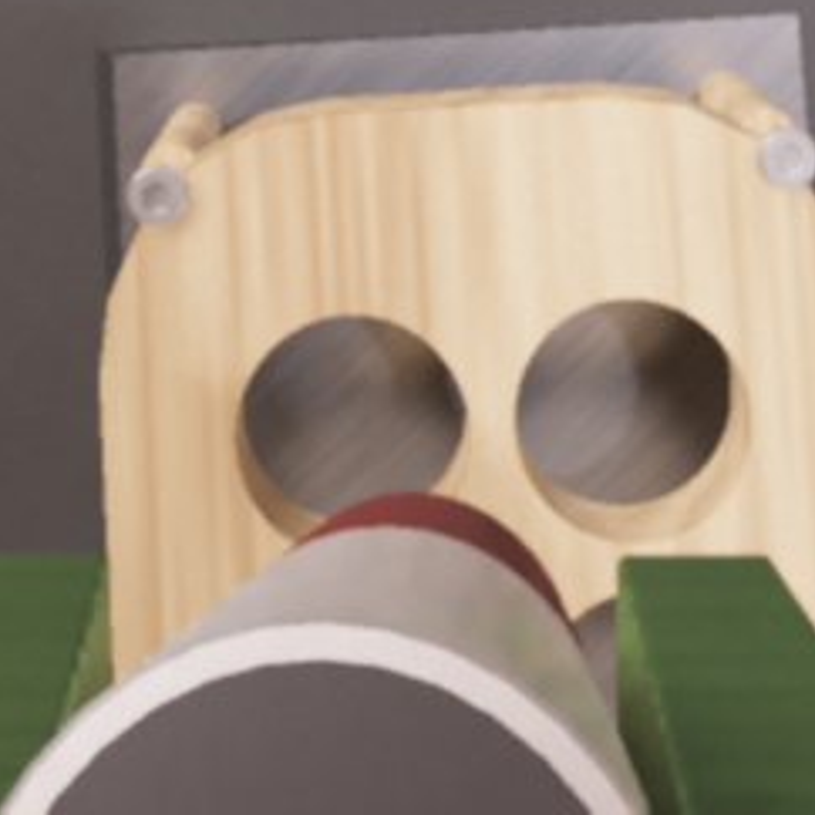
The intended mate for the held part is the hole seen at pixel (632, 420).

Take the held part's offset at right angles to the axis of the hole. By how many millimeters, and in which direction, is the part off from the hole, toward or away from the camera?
6.1 mm toward the camera

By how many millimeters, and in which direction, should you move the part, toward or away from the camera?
6.1 mm away from the camera

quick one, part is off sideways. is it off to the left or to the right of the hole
to the left

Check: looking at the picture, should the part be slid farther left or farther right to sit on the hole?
Farther right

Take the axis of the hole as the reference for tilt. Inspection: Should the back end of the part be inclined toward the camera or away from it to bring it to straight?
The back end should be inclined 18° away from the camera.
